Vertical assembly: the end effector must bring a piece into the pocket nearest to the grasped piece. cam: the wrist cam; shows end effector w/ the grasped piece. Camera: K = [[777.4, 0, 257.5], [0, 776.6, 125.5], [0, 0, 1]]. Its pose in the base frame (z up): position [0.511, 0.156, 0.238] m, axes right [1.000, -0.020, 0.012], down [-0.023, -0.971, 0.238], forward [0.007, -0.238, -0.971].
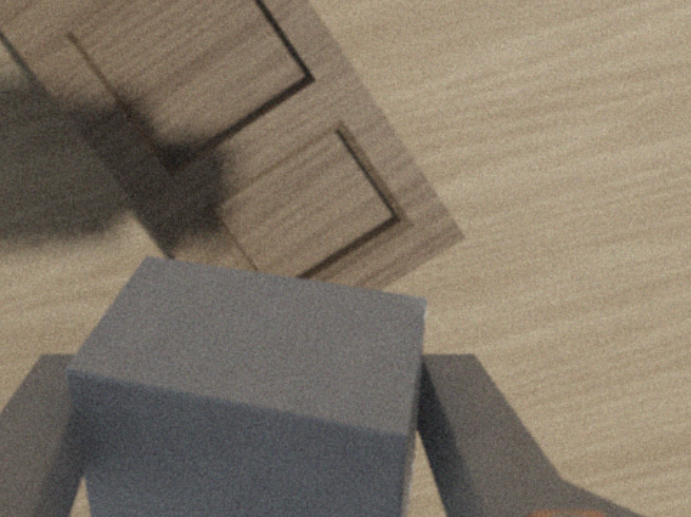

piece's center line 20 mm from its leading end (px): (235, 485)
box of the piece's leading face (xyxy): [147, 253, 427, 463]
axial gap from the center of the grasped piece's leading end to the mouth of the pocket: 82.0 mm
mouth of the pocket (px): (306, 219)
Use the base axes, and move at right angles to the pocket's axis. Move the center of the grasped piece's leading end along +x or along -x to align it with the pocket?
+x
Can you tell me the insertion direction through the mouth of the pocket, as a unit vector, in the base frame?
[0.00, 0.00, -1.00]
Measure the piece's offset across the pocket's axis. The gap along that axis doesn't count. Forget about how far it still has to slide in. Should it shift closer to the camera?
No
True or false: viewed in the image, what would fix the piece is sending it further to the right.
True
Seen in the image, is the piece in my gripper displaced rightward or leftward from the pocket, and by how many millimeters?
Leftward, 7.6 mm
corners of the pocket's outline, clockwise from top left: (210, 214), (339, 130), (402, 224), (276, 303)
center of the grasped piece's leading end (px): (282, 359)
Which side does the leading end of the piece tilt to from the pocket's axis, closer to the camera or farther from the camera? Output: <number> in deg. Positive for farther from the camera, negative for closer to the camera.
-9
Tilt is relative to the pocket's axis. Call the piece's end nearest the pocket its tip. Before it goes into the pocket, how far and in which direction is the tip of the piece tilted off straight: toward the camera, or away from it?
9° toward the camera
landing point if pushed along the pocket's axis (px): (267, 172)
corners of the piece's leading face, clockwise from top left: (147, 253), (427, 295), (414, 463), (163, 412)
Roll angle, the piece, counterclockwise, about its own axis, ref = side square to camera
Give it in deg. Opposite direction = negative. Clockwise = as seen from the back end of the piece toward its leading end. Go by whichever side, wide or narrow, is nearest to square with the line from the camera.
16
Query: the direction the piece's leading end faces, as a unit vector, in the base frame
[0.29, 0.19, -0.94]
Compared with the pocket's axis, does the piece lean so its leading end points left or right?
right
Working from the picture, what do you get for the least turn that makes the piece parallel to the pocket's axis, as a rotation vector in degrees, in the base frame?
[-11, 17, 0]
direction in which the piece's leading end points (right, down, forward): [0.28, -0.41, 0.87]
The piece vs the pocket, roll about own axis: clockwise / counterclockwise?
clockwise
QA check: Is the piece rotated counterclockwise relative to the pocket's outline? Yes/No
No
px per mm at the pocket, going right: 4.2
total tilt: 20 deg
